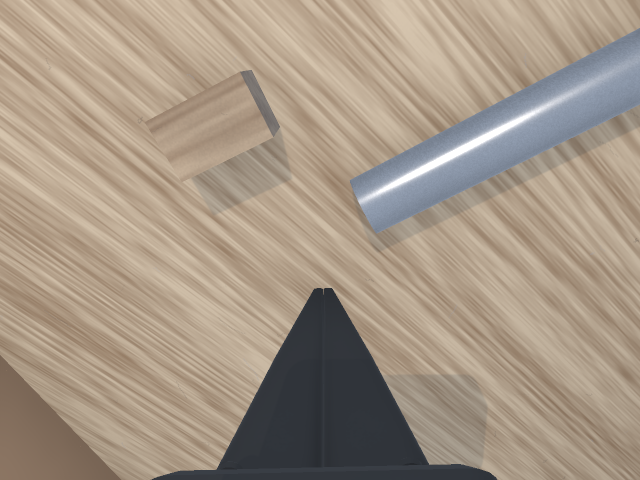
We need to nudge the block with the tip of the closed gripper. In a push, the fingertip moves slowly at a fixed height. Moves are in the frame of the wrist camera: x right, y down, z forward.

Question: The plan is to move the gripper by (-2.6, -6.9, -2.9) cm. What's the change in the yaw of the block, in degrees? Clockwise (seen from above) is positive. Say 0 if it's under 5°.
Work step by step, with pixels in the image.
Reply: The push goes from (323, 299) to (249, 111).
In the image, it goes mostly up.
The center of mass is at (217, 124). Projected to the push's height, it's at (221, 121).
The push's line passes right of the center of mass.
Pushing up, right of the center of mass, turns it counterclockwise.
Answer: -43
